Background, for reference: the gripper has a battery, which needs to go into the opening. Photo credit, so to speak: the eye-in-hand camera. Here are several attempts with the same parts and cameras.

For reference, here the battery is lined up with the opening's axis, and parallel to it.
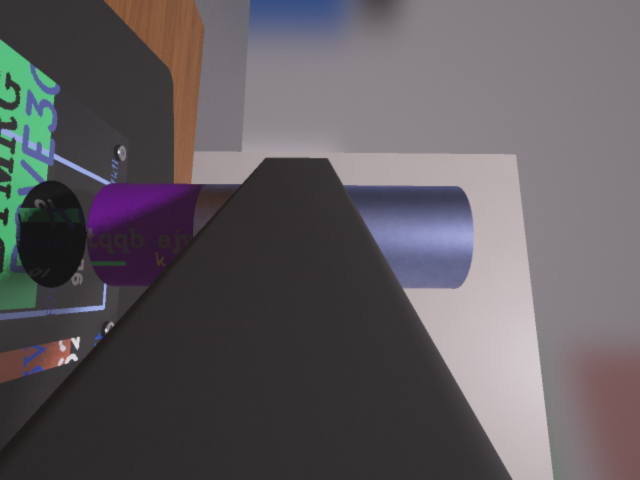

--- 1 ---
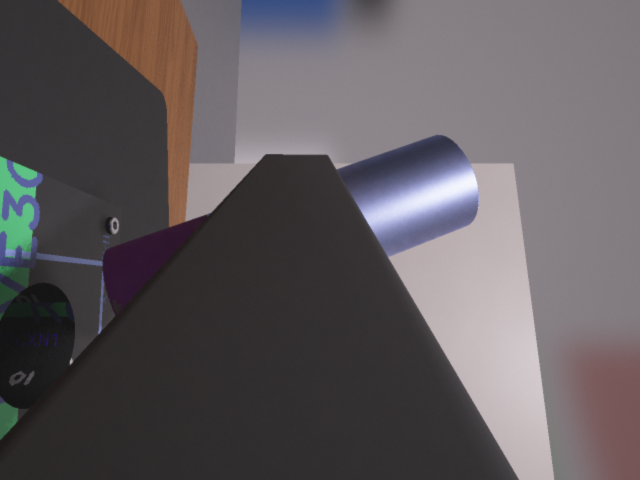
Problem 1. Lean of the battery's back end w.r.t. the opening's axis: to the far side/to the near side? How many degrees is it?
5° to the far side
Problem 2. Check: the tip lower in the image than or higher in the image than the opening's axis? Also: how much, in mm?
7.7 mm higher
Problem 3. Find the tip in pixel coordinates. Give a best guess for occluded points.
(129, 300)

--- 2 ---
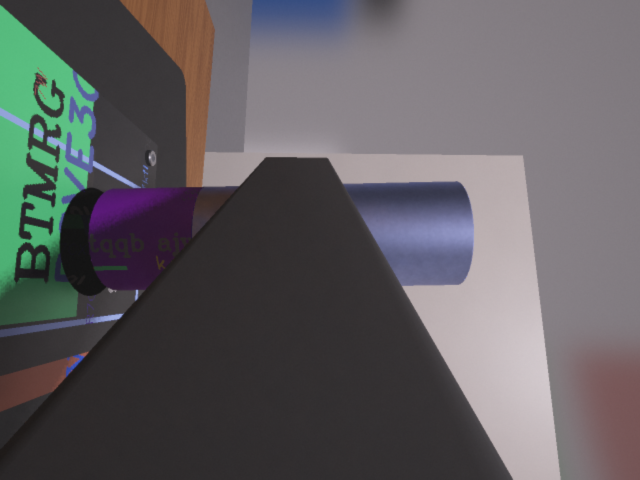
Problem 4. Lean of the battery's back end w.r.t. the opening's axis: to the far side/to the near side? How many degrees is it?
1° to the near side
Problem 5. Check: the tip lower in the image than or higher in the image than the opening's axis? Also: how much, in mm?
0.5 mm higher
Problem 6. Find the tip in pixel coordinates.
(116, 239)

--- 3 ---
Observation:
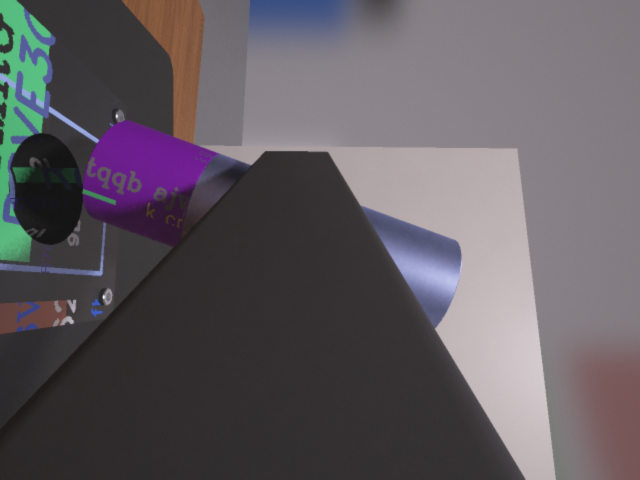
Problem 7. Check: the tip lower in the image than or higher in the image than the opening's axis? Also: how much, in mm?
3.9 mm higher
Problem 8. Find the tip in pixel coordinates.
(114, 170)

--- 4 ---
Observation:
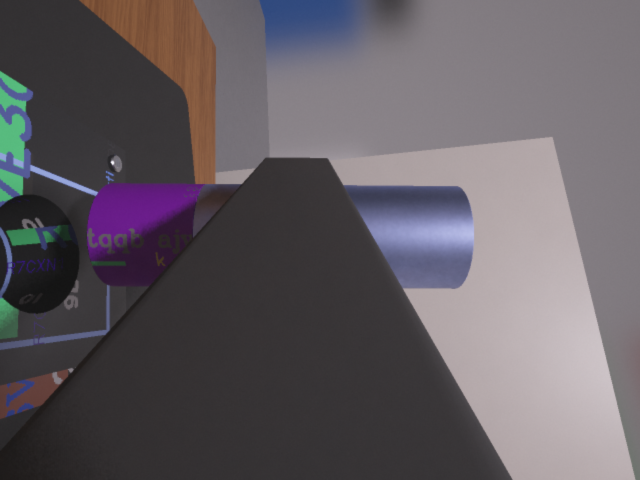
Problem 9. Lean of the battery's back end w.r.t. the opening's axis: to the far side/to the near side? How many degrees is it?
5° to the far side
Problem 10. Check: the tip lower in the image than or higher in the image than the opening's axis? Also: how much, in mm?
2.3 mm higher
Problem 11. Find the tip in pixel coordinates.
(114, 234)

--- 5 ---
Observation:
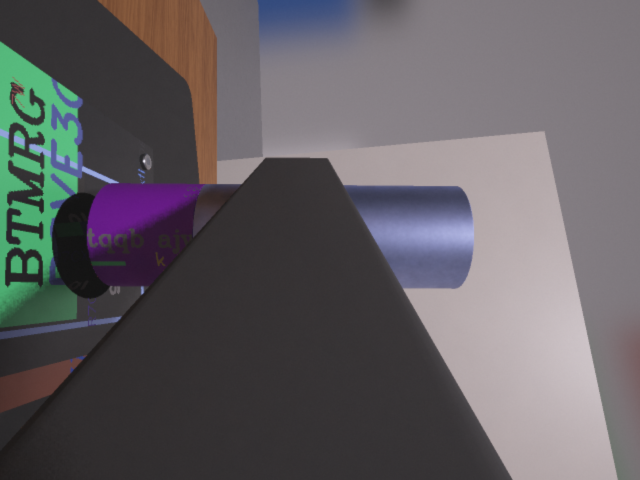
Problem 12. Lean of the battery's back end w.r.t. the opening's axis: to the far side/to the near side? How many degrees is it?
4° to the far side
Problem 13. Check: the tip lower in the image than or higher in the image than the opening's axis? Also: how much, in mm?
1.8 mm higher
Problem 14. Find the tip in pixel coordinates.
(114, 234)

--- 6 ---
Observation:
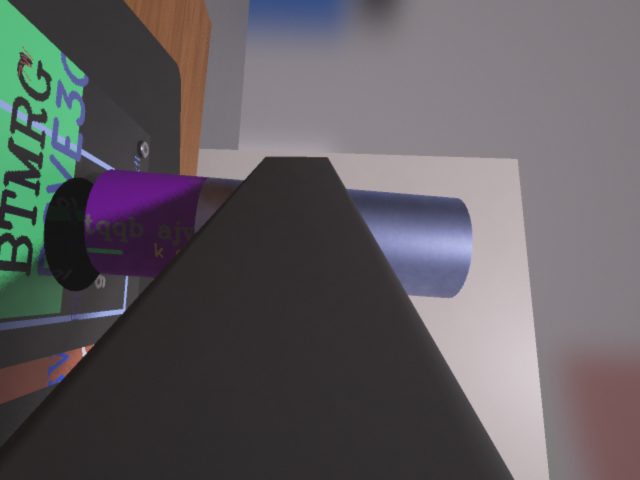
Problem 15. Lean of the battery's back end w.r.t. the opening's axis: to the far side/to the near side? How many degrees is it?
2° to the far side
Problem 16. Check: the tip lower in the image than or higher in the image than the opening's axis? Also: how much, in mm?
2.6 mm higher
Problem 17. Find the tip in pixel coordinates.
(110, 221)

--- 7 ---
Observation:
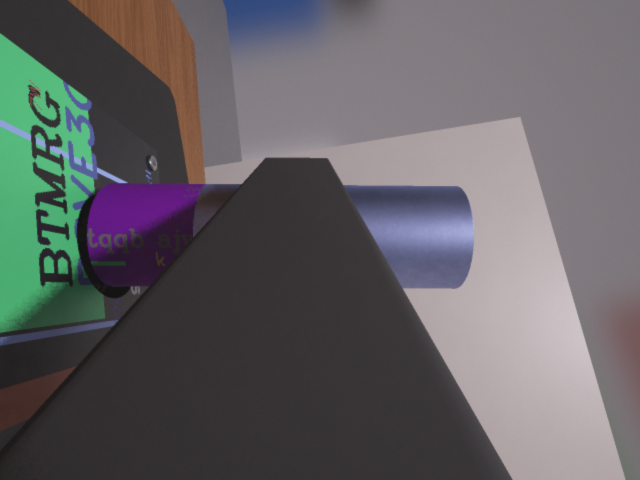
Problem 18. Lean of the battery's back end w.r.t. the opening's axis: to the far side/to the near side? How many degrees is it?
1° to the far side
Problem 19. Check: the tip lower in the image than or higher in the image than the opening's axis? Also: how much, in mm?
2.2 mm higher
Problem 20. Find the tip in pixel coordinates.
(114, 234)
